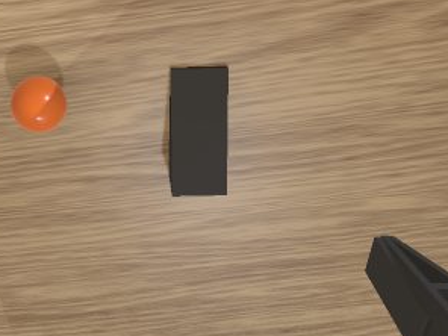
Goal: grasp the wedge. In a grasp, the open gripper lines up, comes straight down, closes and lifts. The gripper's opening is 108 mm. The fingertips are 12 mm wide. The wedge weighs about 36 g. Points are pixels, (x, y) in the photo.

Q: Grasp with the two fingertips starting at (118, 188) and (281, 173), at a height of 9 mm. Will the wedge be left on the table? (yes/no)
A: no
